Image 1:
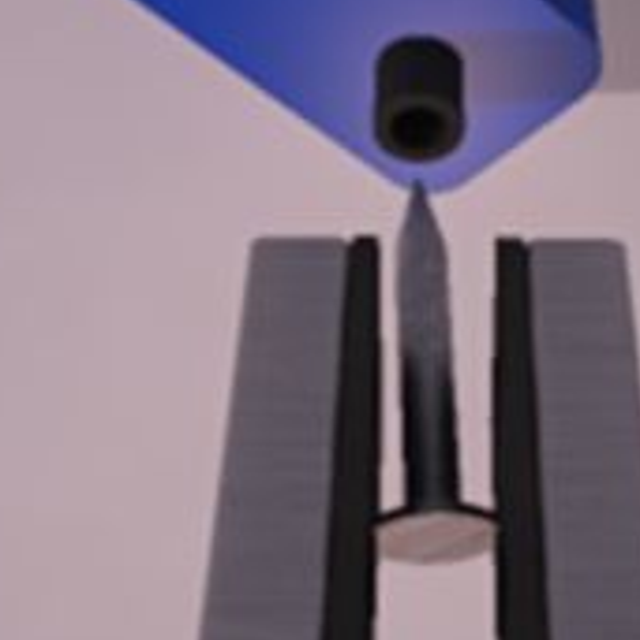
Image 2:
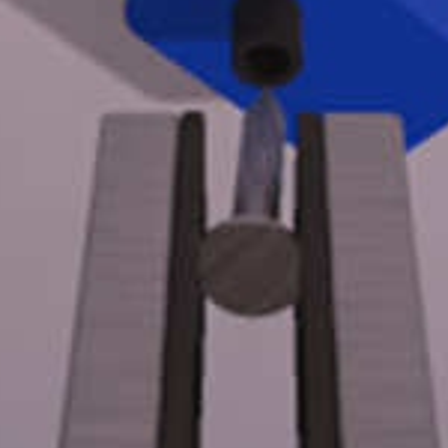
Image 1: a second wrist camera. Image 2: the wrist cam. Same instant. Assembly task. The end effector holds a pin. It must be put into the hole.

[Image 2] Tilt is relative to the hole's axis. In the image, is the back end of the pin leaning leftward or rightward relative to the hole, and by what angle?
Leftward, 2.9°
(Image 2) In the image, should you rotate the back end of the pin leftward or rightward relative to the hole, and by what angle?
Rightward, 2.9°
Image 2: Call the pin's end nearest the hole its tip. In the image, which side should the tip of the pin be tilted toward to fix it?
Left
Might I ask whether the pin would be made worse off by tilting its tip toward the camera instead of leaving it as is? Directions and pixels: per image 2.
No
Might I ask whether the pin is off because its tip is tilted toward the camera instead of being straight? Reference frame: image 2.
No
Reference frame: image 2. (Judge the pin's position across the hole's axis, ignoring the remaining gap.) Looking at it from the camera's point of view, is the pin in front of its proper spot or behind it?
front
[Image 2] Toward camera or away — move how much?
1.1 mm away from the camera.
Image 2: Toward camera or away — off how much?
1.1 mm toward the camera.
